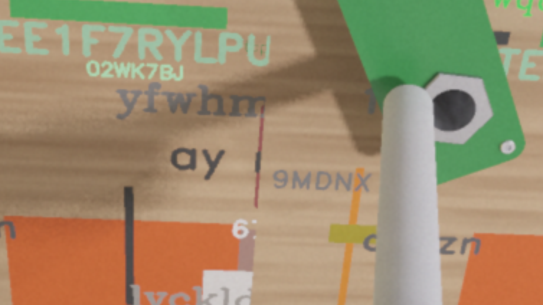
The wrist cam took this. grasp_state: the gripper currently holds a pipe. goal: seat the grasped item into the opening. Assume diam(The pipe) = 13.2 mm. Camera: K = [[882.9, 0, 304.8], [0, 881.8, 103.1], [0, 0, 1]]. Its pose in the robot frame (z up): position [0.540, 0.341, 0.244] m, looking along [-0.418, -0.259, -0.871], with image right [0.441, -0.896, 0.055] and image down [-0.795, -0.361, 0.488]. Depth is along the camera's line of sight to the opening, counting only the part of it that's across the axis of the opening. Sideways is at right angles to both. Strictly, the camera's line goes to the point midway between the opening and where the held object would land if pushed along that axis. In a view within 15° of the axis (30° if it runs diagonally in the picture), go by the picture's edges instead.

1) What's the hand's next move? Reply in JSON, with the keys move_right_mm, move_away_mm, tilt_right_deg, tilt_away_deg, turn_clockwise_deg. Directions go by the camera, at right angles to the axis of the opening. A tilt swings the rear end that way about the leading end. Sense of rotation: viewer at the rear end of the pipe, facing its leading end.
{"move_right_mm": 10.8, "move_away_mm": 10.4, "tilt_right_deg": 8, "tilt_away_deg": 4, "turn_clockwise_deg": 0}
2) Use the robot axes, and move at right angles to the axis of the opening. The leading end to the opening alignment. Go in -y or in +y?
-y
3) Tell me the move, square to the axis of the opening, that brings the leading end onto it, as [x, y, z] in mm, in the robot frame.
[0.9, -14.9, 0.0]
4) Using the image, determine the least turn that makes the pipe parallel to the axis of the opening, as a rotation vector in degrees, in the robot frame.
[8, 4, 0]
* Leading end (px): [408, 106]
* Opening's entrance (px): [451, 110]
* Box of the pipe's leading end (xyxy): [383, 84, 432, 127]
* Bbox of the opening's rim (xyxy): [427, 89, 475, 131]
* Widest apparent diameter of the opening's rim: 50 px
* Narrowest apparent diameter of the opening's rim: 41 px
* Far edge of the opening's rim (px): [458, 130]
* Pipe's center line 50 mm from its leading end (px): [407, 215]
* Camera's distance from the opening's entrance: 25.2 cm
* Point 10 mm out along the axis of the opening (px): [459, 128]
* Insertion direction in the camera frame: [-0.05, -0.49, 0.87]
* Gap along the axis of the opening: 7 mm
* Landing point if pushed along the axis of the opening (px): [404, 93]
